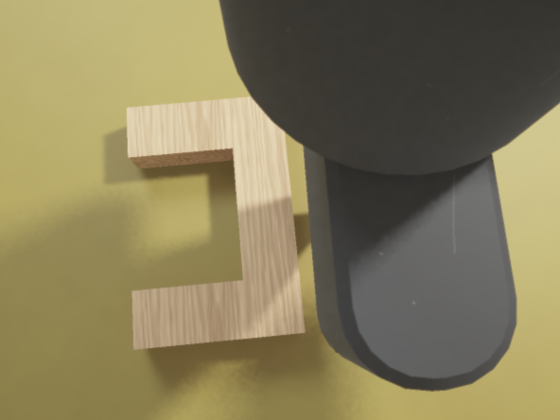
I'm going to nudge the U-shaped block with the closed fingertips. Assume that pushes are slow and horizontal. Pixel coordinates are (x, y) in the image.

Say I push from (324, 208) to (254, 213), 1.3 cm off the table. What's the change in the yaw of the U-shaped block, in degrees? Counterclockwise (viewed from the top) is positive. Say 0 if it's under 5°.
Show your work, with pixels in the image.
In the image, it goes mostly left.
The center of mass is at (229, 217).
The push's line passes through the center of mass.
Pushing left, through the center of mass, slides it with almost no turn.
Answer: 0
